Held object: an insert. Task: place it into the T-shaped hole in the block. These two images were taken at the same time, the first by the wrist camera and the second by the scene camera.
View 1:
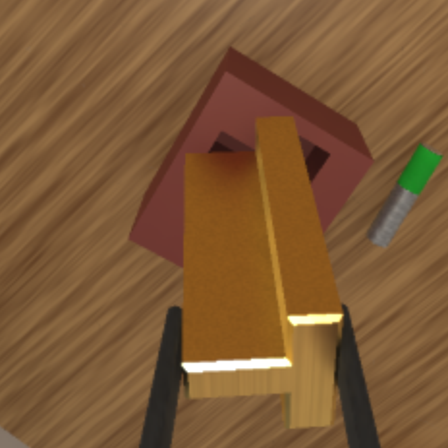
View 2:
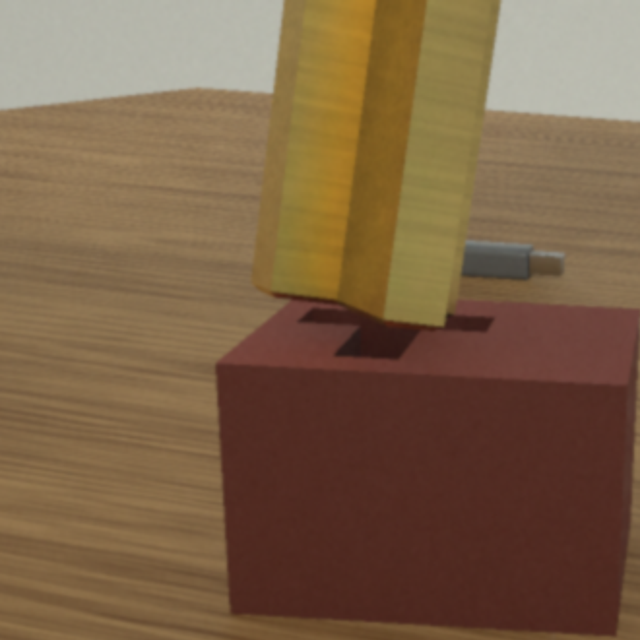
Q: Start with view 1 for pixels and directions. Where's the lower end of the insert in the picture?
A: (239, 164)

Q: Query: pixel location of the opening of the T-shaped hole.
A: (258, 171)

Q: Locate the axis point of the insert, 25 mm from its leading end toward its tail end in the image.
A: (243, 205)

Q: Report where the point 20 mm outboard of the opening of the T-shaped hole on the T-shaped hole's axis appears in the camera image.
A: (258, 192)

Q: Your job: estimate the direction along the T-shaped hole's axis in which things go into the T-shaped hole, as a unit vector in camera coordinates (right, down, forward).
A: [-0.02, -0.41, 0.91]

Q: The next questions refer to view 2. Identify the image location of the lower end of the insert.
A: (375, 314)

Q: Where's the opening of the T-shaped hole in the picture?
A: (385, 333)

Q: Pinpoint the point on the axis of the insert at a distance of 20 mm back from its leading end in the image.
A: (391, 199)

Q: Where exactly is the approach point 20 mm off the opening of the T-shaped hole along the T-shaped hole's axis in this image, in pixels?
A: (383, 222)

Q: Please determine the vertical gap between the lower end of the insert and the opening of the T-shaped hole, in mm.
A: 5.3 mm

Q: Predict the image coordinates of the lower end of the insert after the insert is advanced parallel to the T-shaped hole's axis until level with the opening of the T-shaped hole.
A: (376, 343)

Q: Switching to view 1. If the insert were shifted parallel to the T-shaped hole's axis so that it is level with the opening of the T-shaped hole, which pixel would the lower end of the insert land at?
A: (239, 159)

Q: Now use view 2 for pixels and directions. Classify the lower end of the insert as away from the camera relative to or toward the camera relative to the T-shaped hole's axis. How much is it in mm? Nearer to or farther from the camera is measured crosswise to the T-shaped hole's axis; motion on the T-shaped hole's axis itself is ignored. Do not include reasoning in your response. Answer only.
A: Toward, 7.4 mm

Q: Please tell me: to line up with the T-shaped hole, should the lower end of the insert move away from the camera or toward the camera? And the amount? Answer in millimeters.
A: Away, 7.4 mm

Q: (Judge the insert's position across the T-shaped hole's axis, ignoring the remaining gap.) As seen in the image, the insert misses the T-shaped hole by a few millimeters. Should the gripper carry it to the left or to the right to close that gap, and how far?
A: To the right, 1.7 mm

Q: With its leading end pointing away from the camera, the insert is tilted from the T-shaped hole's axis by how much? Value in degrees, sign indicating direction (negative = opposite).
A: -7

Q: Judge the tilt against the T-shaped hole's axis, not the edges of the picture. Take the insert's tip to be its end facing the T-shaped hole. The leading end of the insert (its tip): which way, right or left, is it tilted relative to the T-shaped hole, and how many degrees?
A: Left, 9°

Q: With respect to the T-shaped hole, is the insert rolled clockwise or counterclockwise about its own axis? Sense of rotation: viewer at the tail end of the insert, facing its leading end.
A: Counterclockwise

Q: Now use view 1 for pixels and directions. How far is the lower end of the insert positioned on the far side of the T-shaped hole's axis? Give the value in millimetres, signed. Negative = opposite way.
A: -3.9

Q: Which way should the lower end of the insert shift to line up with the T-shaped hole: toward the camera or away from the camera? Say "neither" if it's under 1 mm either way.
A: Away
